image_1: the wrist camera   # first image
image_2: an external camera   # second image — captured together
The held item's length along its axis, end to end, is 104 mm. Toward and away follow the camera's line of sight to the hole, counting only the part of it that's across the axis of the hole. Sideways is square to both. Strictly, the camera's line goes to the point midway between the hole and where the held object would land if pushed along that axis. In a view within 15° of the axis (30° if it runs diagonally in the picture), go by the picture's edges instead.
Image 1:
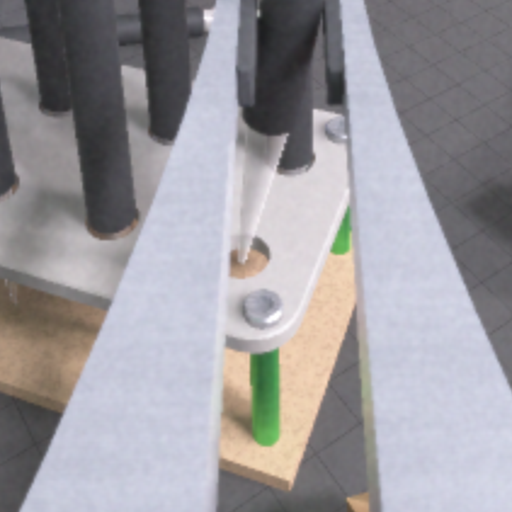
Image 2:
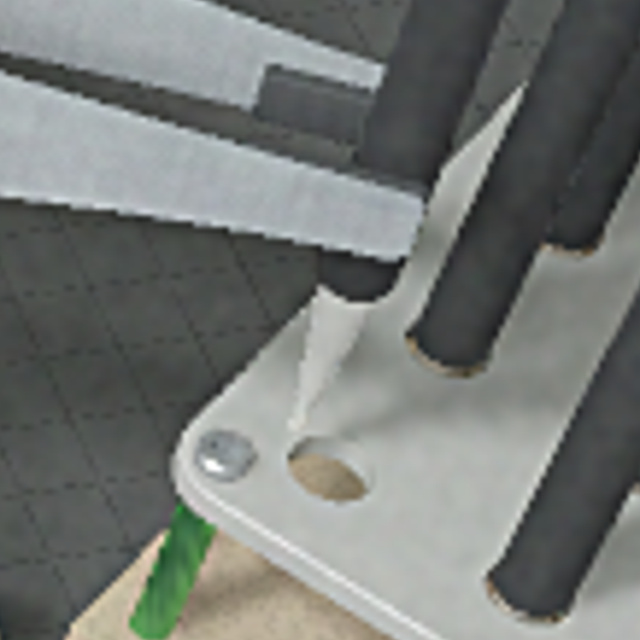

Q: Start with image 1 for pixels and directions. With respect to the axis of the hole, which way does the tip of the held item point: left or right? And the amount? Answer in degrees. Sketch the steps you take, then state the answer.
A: Tip at [241, 259]
50 mm back along its center line: [288, 21]
If it were straight, that would be at [231, 9]
The difference has a component of 56.1 px right
At about 7.17 px/mm, that's 56.1 / 7.17 = 7.8 mm
Its rear end leans asin(7.8 / 50) = 9° that way, so its tip points left
Final answer: Left, 9 deg

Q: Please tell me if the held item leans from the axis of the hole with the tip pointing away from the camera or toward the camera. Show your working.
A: If it were straight, the held item would be seen about 41° from end-on
It's seen about 39° from end-on
Its rear end leans 41 - 39 = 2° toward the camera, so its tip points away from the camera
Final answer: Away

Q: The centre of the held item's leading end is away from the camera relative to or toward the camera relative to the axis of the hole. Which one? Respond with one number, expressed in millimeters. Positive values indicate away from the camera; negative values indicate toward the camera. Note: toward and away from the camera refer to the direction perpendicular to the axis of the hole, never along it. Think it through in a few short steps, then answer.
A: Image 1: tip at [241, 259], hole at [242, 255]
Image 2: tip at [296, 426], hole at [332, 468]
Let g be the gap along the axis, d the offset away from image 1's camera, and s the offset to the right in image 1
s ≈ -0.2 mm
In image 1 it looks -0.6 mm out along the axis: 0.66 g + 0.75 d = -0.6
In image 2 it looks -5.2 mm across the axis (right is positive): 0.99 d + 0.16 s = -5.2
Solving: g = 5.0 mm, d = -5.2 mm
Final answer: -5.2
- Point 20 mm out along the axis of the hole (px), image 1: [238, 168]
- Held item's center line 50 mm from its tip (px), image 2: [392, 174]
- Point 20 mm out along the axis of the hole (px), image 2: [383, 354]
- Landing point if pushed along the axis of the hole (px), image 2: [284, 454]
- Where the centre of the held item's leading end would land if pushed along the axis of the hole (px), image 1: [242, 280]
